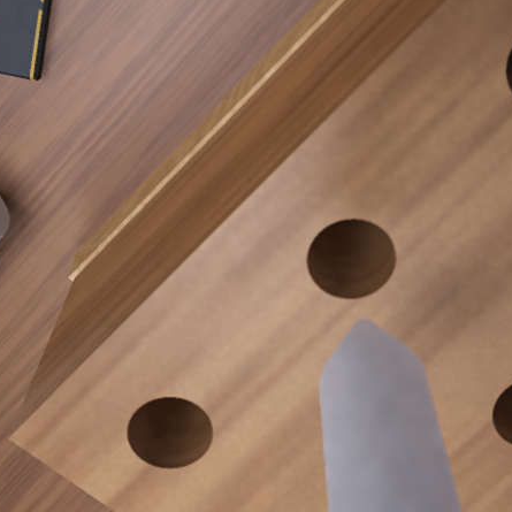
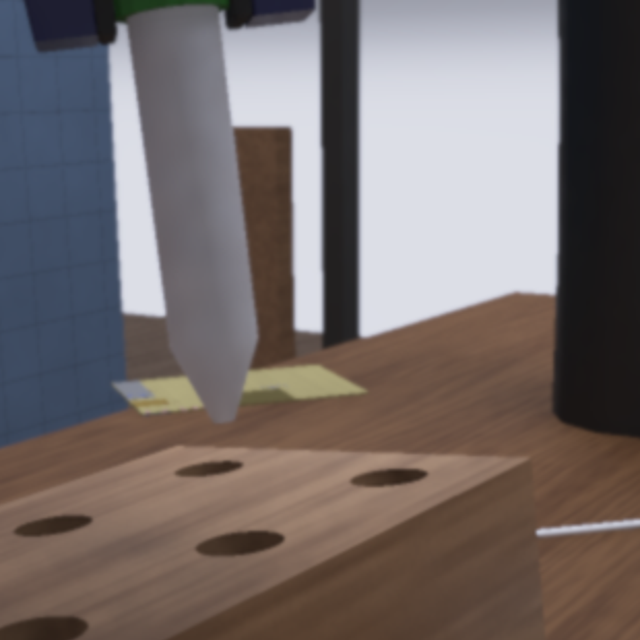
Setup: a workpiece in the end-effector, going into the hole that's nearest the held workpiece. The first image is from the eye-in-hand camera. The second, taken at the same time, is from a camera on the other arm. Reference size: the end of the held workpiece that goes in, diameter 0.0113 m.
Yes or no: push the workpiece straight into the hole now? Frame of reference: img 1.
Yes. It's lined up and straight, so push it straight in.
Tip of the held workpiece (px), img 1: [364, 329]
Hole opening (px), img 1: [351, 259]
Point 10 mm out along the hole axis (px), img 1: [358, 299]
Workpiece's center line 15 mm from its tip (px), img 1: [378, 414]
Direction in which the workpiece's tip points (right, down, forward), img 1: [-0.06, -0.29, 0.95]
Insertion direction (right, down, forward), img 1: [-0.06, -0.29, 0.96]
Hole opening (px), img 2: [240, 543]
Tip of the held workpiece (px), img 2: [223, 420]
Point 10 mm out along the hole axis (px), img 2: [230, 469]
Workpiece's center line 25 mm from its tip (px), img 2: [199, 225]
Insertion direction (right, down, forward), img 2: [0.12, 0.97, 0.21]
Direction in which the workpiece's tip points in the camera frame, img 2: [0.12, 0.97, 0.20]
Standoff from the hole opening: 16.5 mm
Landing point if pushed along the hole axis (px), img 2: [239, 543]
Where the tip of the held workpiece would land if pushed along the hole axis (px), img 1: [352, 259]
